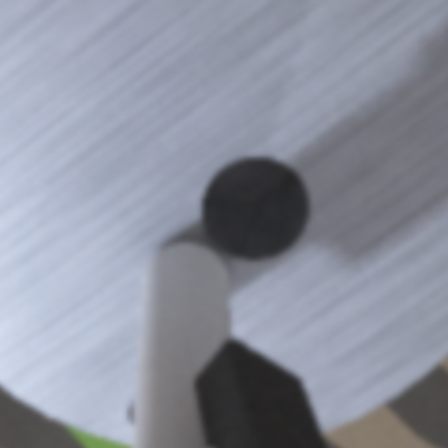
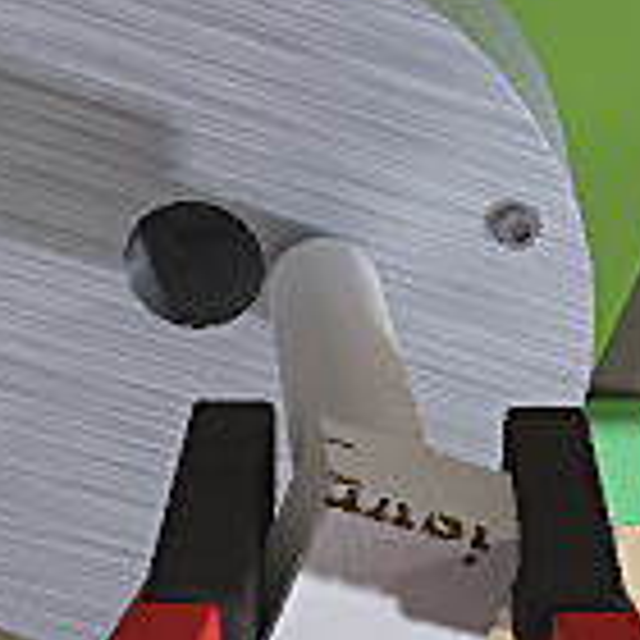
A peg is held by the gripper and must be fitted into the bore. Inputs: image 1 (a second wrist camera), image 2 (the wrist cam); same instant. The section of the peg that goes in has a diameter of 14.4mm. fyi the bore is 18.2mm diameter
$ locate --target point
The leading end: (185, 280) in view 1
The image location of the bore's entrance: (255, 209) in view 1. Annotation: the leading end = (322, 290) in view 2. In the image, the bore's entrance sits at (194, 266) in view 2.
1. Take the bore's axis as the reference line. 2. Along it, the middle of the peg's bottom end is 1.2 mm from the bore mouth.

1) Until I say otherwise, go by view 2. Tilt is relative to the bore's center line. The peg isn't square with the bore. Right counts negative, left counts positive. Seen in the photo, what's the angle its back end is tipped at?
-7°
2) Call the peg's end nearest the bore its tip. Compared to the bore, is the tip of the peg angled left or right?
Left.
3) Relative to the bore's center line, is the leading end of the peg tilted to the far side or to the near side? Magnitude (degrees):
5° to the far side
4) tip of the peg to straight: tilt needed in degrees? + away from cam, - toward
-5°
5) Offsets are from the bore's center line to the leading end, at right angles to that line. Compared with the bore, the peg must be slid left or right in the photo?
Left
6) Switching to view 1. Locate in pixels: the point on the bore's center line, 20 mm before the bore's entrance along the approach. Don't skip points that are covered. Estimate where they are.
(268, 254)
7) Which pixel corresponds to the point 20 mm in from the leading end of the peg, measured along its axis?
(185, 349)
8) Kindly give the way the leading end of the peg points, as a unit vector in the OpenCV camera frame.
[0.14, -0.50, 0.85]
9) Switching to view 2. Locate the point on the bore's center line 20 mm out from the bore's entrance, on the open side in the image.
(176, 340)
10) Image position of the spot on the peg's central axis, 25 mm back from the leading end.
(341, 375)
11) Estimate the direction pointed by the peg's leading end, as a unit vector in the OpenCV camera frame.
[-0.14, -0.48, 0.86]
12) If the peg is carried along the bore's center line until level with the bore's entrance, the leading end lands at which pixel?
(322, 286)
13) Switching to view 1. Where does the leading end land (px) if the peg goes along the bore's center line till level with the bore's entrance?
(184, 278)
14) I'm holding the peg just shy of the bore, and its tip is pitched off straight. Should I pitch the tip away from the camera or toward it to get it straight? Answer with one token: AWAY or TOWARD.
AWAY
